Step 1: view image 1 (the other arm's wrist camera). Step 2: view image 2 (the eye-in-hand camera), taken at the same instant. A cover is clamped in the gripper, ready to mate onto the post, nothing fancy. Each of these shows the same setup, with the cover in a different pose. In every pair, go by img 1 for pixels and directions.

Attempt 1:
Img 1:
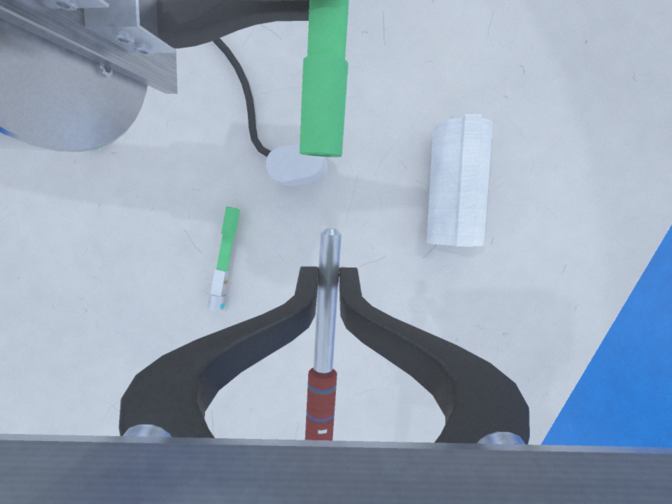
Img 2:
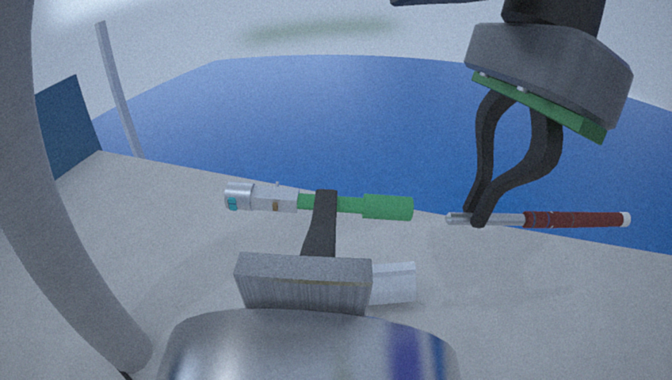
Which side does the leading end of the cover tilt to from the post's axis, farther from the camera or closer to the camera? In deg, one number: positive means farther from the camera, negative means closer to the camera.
2
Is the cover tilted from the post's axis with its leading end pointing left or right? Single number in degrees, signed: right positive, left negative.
0
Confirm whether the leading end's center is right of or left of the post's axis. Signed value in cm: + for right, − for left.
-0.4
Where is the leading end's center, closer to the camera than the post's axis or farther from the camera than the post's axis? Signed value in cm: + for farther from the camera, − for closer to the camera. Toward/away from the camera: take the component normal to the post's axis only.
-0.7
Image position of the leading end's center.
(320, 155)
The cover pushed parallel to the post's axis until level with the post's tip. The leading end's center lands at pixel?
(316, 230)
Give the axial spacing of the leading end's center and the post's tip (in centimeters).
2.0

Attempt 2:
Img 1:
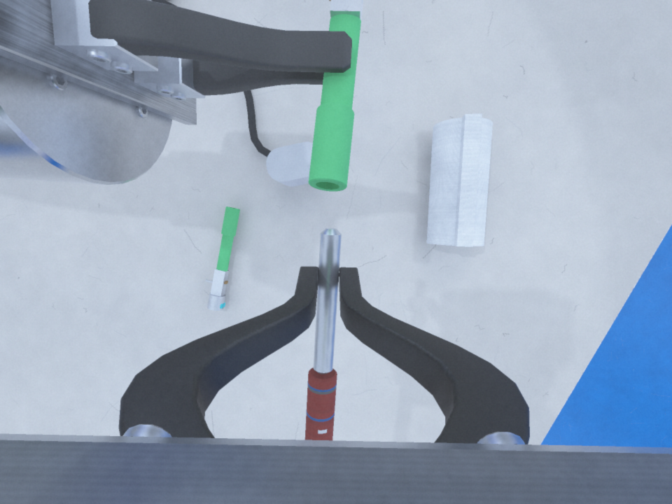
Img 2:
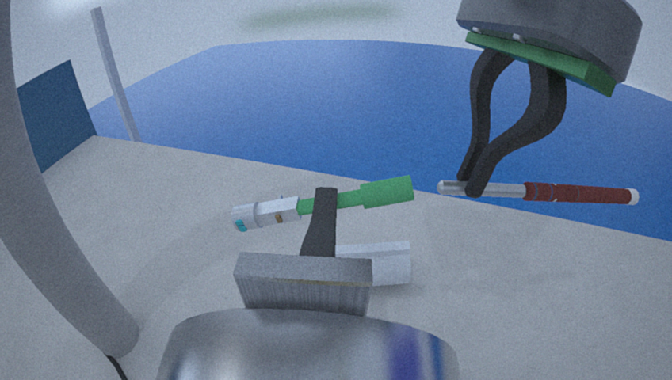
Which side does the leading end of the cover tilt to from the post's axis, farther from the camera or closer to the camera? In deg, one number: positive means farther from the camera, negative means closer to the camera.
-16
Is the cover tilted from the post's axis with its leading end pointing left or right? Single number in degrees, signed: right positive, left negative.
-3
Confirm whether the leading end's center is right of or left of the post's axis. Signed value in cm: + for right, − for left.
-0.2
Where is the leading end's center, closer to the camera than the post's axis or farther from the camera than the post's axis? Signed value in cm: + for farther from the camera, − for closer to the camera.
0.0
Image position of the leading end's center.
(327, 185)
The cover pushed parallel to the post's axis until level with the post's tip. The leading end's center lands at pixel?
(325, 228)
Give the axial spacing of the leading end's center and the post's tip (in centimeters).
1.2

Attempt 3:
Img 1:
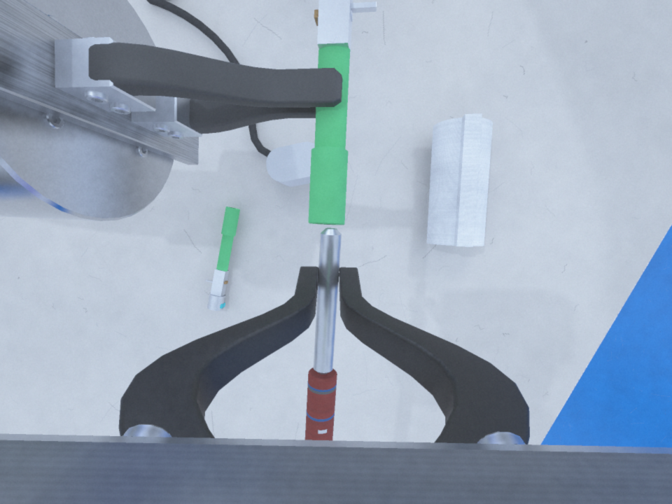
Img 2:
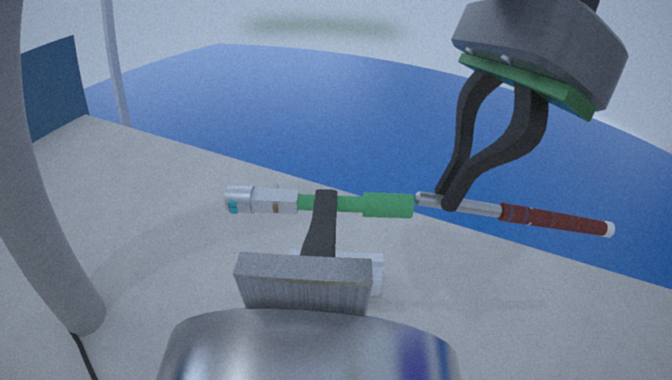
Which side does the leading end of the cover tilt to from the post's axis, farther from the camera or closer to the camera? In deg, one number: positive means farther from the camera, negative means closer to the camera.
-7
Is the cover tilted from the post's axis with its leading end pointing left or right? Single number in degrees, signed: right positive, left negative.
1
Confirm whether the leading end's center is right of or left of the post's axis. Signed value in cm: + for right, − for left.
-0.2
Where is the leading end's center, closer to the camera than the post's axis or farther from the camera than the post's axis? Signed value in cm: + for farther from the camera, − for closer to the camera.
0.4
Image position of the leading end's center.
(326, 224)
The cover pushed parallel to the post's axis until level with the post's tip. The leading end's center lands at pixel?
(326, 226)
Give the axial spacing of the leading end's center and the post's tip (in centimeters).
0.1

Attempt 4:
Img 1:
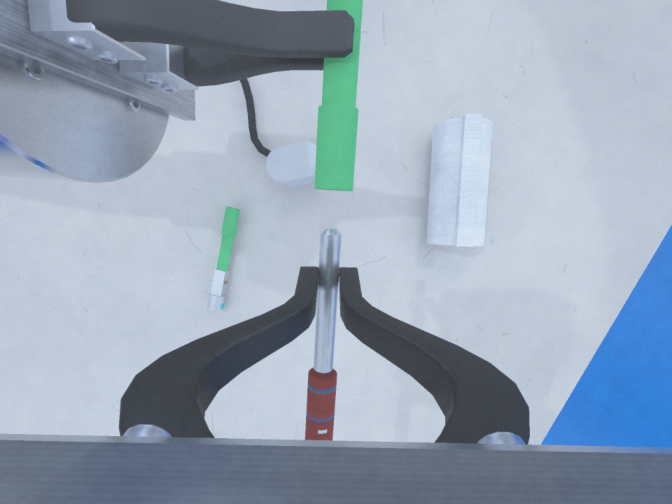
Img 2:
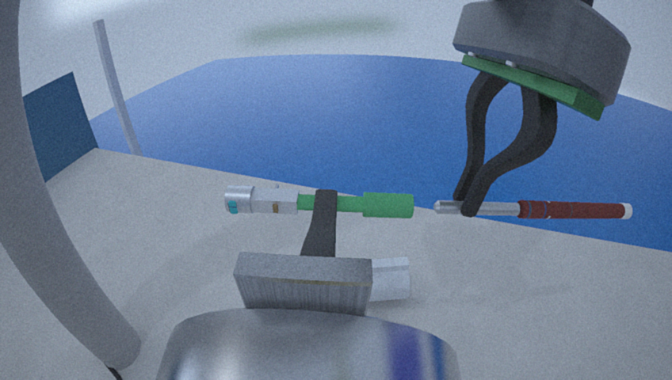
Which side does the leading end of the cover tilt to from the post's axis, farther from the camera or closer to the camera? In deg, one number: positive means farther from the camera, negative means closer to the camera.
0
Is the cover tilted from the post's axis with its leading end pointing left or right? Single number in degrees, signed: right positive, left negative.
0
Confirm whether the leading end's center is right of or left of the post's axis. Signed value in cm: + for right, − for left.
0.0
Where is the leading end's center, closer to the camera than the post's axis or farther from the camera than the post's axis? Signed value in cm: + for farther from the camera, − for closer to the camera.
0.0
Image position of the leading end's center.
(333, 190)
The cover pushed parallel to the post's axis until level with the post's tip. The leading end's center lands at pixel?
(331, 228)
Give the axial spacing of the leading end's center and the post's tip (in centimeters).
1.1

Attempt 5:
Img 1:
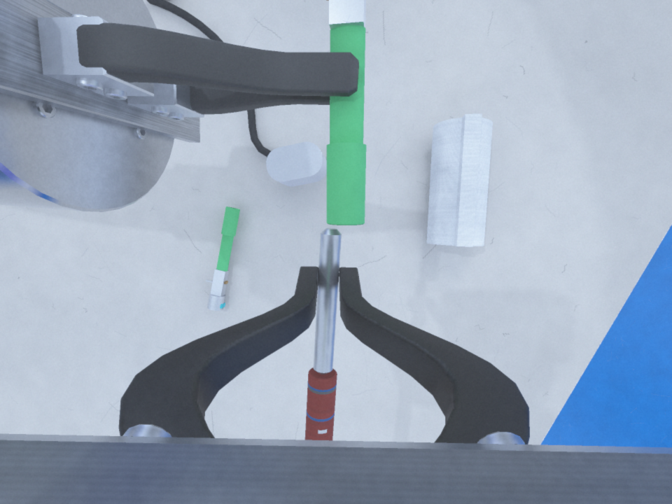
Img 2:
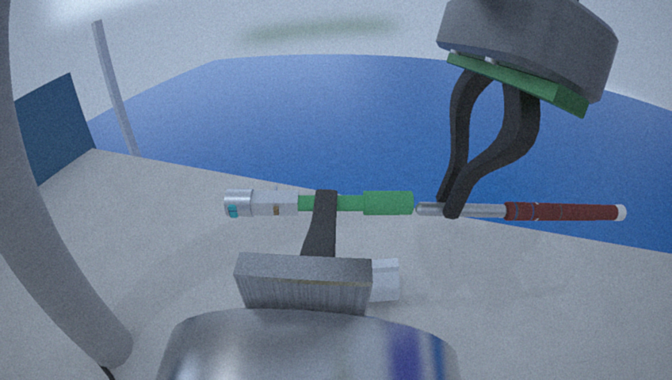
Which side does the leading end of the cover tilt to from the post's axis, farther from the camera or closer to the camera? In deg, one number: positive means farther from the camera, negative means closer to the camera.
-1
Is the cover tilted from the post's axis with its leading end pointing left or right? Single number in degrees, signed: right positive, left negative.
3
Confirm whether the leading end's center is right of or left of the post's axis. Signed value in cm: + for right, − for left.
0.4
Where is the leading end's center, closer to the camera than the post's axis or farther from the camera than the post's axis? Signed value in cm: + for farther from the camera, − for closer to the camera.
0.0
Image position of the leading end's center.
(345, 223)
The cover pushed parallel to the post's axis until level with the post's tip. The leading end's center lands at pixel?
(345, 229)
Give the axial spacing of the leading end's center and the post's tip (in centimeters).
0.2
